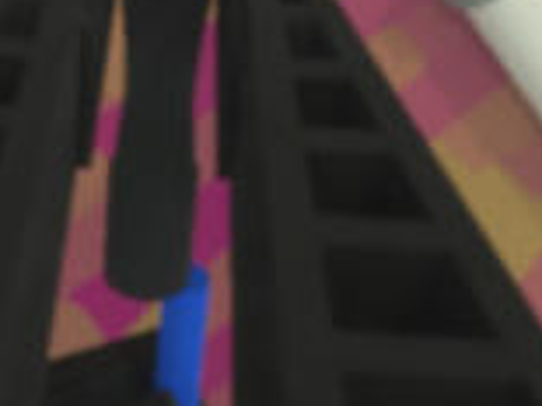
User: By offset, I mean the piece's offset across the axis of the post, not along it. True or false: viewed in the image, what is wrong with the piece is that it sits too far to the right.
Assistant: False
